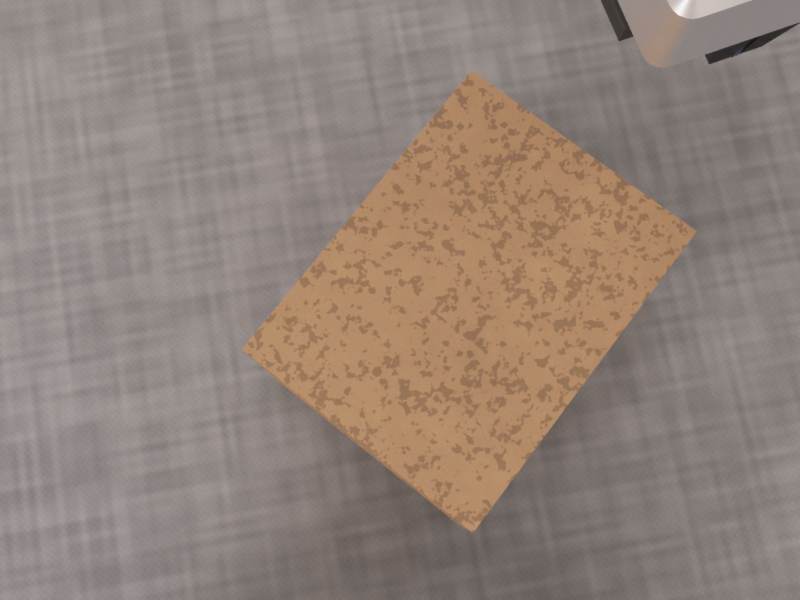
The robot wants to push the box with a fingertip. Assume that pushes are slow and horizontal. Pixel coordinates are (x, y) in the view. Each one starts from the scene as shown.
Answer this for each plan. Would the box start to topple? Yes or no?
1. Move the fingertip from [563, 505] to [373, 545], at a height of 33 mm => No
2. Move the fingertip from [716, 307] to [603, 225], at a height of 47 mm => No
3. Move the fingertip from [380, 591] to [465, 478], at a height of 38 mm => No
